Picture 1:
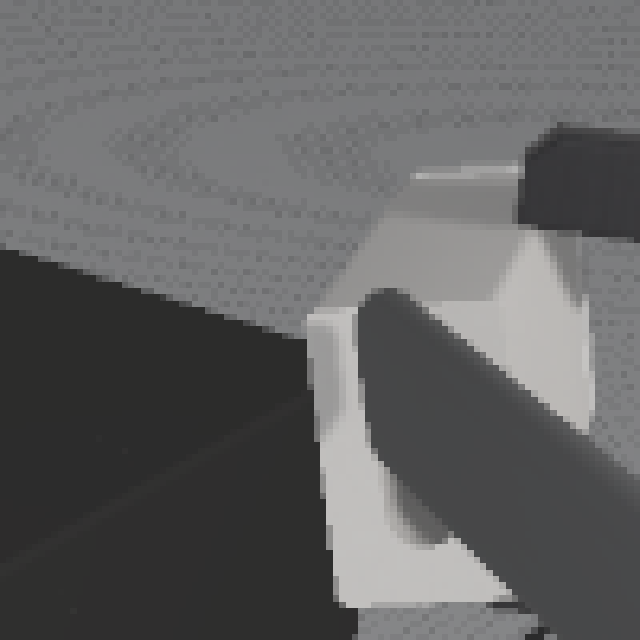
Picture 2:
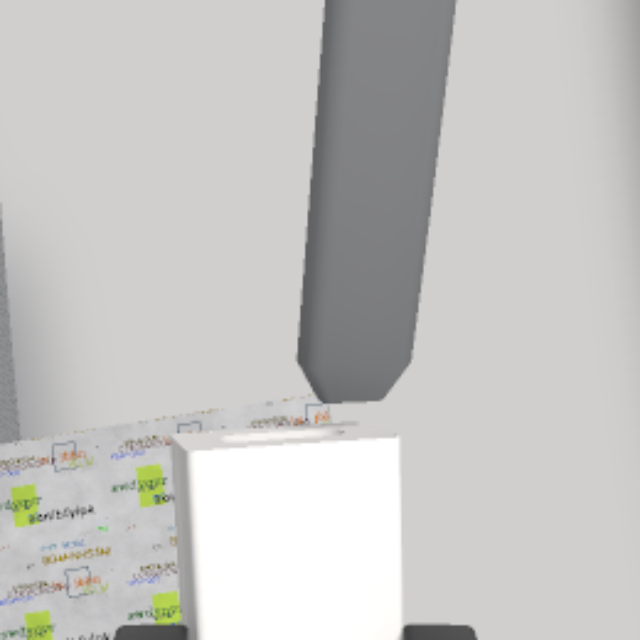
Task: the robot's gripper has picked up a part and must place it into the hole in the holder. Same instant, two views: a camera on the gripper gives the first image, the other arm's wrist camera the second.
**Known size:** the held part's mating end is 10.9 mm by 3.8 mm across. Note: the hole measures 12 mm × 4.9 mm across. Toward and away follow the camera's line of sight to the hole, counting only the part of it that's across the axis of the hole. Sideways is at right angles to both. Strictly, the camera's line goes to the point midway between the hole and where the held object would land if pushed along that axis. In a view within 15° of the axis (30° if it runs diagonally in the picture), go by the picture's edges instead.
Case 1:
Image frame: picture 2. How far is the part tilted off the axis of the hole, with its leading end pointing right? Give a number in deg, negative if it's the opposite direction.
-6
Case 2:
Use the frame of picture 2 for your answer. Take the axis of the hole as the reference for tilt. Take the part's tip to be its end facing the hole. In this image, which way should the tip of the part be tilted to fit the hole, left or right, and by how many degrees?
Right, 6 degrees
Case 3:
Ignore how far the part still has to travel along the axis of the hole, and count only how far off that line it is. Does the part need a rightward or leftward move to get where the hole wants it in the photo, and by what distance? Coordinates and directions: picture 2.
Leftward, 6.6 mm
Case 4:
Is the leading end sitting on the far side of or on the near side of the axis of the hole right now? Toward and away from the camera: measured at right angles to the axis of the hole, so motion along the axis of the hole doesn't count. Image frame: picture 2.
Far side
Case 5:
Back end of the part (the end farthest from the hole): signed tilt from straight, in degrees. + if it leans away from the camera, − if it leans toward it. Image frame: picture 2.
-24°
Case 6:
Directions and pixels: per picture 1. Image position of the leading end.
x=376, y=362
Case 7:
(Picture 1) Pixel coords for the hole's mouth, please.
x=417, y=456
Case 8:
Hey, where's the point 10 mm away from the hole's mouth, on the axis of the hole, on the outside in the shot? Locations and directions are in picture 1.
x=390, y=507
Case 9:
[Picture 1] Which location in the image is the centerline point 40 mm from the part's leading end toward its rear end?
x=577, y=542
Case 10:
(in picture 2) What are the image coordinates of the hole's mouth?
x=281, y=435
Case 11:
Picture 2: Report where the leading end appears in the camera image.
x=350, y=396
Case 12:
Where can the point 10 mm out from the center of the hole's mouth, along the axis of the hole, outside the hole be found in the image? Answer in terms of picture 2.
x=277, y=327
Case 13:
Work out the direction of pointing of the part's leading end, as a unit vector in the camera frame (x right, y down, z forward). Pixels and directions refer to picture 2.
[-0.07, 0.78, 0.62]
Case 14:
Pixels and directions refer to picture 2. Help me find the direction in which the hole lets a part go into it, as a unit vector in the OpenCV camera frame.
[0.04, 0.97, 0.26]
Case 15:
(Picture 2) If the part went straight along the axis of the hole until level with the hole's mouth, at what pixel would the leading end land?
x=351, y=428
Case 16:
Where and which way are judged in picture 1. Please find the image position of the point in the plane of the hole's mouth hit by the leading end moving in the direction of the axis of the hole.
x=385, y=348
